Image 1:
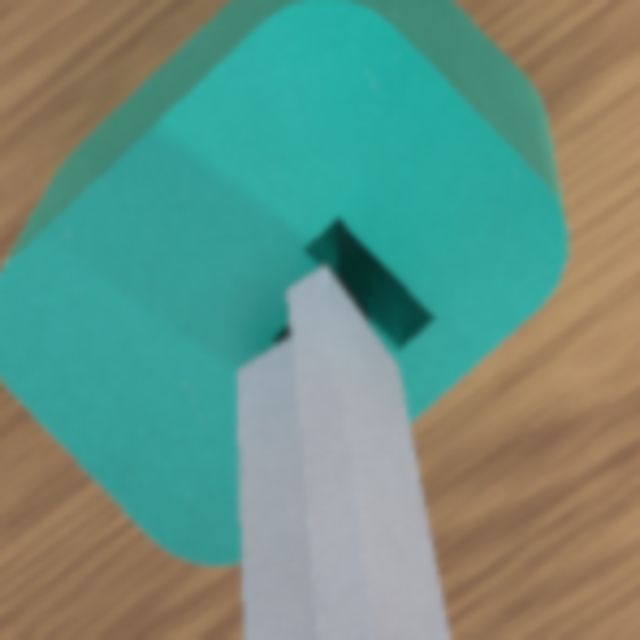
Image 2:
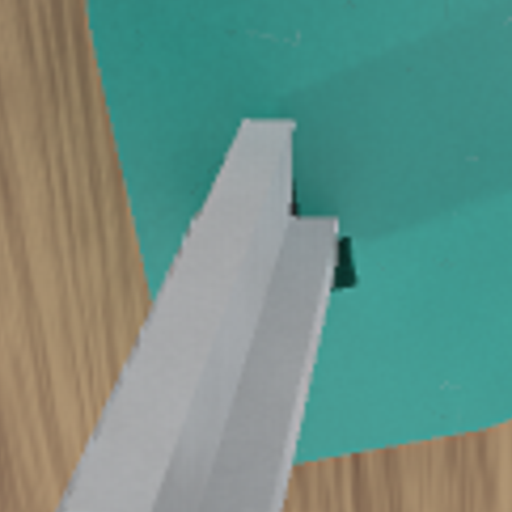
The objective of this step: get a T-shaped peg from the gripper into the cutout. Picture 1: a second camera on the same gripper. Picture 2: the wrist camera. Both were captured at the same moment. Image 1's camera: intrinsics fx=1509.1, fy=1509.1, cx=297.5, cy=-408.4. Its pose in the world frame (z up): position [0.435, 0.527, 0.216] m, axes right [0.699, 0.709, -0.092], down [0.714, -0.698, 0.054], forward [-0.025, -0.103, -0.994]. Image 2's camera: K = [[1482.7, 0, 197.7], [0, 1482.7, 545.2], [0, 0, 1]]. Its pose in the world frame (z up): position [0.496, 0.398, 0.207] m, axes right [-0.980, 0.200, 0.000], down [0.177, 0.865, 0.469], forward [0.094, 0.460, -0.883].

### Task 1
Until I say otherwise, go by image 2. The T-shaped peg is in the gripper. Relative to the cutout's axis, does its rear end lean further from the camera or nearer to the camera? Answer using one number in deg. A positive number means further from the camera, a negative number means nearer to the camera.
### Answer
3
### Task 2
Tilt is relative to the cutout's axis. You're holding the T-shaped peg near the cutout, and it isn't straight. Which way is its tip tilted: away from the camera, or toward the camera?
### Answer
toward
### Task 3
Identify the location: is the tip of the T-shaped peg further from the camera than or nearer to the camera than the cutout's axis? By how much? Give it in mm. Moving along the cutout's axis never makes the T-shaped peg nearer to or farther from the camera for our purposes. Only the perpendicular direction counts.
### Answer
Nearer, 5.4 mm
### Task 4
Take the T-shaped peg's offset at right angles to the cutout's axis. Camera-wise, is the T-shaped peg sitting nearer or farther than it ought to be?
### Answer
nearer
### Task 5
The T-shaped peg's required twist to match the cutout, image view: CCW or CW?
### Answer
CCW
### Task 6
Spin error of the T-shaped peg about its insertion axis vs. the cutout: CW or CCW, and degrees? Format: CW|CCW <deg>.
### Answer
CW 12
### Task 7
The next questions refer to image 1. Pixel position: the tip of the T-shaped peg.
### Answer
[305, 349]
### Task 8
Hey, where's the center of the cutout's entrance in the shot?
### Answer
[337, 312]
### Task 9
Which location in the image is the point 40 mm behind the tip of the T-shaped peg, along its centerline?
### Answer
[331, 614]
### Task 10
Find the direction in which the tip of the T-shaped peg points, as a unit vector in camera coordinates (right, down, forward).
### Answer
[-0.06, -0.15, 0.99]
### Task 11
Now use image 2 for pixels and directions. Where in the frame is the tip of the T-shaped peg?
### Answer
[267, 190]
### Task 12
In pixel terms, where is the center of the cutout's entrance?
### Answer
[275, 230]
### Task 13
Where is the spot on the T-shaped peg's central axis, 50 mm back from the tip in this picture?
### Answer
[199, 378]
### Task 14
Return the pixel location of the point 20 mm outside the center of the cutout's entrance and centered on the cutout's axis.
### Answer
[283, 283]
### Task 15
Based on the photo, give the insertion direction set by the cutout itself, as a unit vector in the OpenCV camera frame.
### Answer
[0.00, -0.47, 0.88]
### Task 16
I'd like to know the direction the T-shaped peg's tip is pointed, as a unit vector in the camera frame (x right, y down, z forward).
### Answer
[0.16, -0.53, 0.83]
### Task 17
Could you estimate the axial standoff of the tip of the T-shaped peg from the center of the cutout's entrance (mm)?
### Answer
2.0 mm
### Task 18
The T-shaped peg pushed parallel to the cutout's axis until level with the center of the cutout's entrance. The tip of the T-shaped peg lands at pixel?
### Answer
[267, 186]
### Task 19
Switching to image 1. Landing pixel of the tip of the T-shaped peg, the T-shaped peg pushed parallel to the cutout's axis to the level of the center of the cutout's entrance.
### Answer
[306, 341]
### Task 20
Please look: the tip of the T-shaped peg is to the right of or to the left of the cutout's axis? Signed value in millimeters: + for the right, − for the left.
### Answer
-3.3
